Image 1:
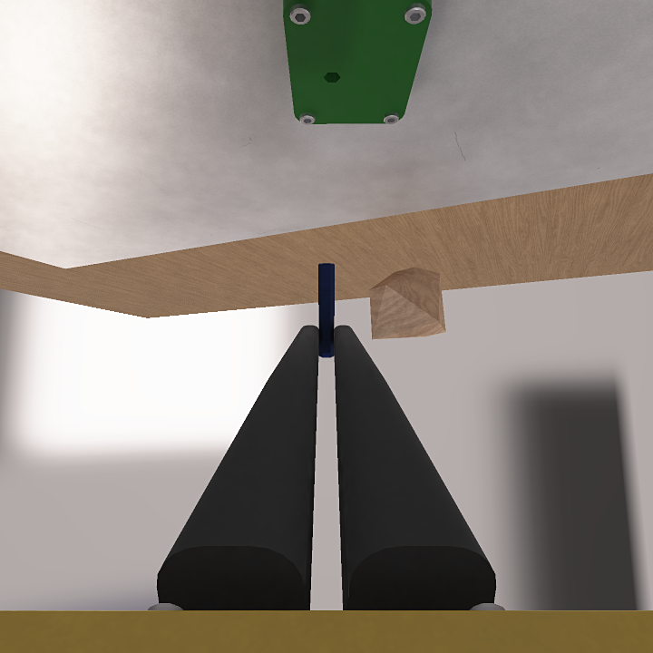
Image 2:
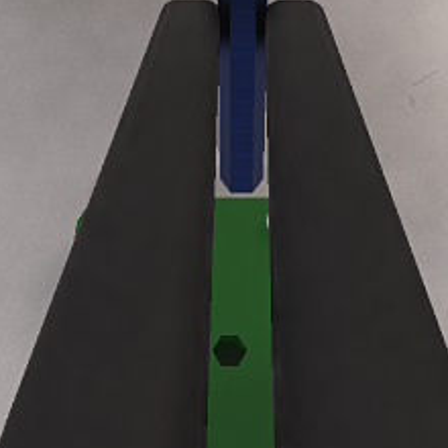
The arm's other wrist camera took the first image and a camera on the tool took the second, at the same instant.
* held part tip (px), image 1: (326, 263)
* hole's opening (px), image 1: (332, 77)
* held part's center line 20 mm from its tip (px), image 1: (326, 318)
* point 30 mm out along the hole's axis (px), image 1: (332, 152)
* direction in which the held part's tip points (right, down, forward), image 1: [0.00, -0.99, -0.16]
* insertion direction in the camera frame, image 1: [-0.01, -0.99, 0.15]
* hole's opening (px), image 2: (229, 350)
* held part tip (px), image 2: (241, 180)
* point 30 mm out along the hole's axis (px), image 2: (227, 299)
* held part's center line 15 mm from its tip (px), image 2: (242, 97)
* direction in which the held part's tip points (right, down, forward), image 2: [0.00, 0.76, 0.65]
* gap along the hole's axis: 70.8 mm
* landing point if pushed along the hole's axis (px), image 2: (243, 335)
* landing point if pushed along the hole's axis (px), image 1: (325, 82)
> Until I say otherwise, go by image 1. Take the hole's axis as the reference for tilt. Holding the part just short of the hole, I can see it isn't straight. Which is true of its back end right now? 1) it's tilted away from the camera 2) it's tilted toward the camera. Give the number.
1
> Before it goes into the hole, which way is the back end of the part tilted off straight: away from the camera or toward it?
The back end is tilted 18° away from the camera.
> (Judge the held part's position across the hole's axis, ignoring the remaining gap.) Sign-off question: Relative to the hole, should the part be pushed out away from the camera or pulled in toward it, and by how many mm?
In toward the camera, 2.8 mm
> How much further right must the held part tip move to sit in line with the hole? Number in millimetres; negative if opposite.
2.5
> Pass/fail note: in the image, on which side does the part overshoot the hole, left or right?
Left
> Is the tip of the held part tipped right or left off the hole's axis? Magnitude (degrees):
1° right
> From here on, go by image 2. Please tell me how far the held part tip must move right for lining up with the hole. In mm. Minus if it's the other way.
-2.6
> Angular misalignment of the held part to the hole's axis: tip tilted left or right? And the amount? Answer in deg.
1° left
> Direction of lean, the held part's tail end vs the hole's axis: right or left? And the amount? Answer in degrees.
1° right
